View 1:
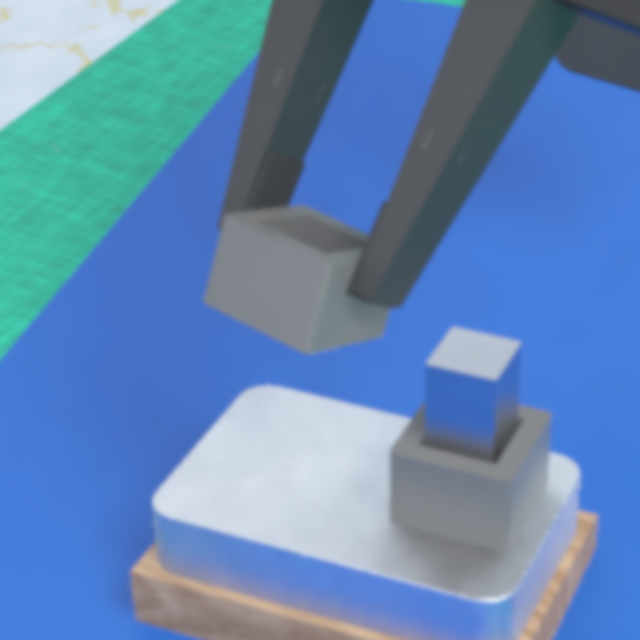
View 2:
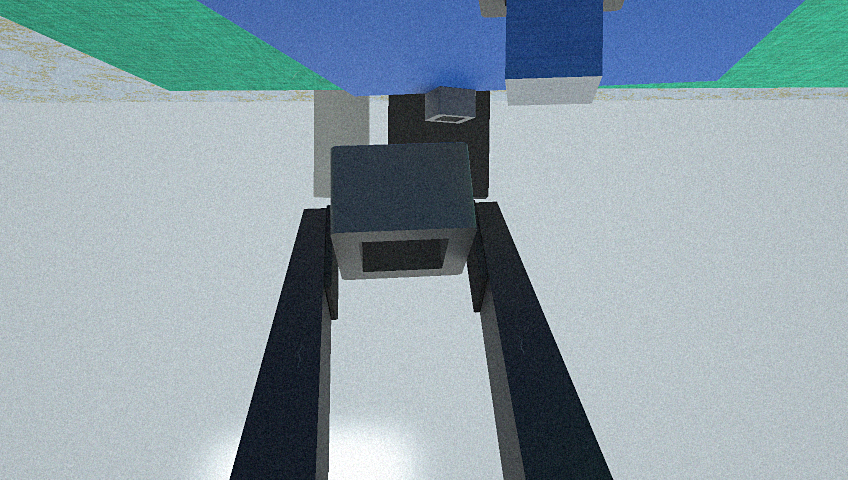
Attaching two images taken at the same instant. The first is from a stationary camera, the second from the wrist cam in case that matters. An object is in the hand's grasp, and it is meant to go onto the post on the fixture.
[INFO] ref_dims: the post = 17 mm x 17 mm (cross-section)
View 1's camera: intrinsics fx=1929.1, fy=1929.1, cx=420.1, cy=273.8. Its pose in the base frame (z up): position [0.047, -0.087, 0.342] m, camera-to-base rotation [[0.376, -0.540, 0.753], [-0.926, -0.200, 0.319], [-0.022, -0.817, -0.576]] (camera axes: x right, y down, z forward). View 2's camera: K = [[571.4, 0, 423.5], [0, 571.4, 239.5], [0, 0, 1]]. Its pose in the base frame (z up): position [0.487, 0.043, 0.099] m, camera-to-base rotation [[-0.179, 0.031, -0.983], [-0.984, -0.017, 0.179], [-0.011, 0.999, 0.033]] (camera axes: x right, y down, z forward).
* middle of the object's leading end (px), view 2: [398, 176]
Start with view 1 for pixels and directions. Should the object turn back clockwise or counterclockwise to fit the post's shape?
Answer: counterclockwise
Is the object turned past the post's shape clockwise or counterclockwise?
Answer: clockwise
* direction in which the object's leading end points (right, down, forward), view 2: [-0.07, -0.92, 0.38]
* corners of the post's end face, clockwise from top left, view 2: [505, 79], [602, 76], [591, 103], [508, 105]
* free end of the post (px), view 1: [474, 352]
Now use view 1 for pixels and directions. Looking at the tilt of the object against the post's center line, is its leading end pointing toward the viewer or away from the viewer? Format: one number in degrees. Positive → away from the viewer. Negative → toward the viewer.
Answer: -14
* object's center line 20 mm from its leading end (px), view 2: [403, 254]
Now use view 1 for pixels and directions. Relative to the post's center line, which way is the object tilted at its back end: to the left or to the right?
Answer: right
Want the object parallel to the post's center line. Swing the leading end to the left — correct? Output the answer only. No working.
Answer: no
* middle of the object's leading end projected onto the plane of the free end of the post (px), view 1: [295, 368]
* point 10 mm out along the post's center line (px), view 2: [550, 143]
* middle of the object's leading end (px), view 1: [293, 320]
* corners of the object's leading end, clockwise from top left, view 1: [200, 302], [282, 287], [385, 337], [306, 355]
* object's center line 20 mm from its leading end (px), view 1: [316, 236]
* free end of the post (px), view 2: [551, 92]
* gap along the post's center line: 12.9 mm
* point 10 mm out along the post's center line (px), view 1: [475, 315]
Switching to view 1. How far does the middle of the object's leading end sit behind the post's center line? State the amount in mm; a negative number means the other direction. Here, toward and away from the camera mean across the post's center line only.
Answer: -6.4
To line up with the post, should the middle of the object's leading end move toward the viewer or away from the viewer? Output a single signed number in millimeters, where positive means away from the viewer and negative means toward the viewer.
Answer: 6.4
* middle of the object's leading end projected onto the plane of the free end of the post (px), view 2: [400, 123]
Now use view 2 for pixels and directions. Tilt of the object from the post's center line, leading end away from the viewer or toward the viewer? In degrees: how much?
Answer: away, 19 degrees
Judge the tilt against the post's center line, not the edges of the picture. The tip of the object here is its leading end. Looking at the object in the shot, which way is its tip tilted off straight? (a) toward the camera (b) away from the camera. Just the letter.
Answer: b
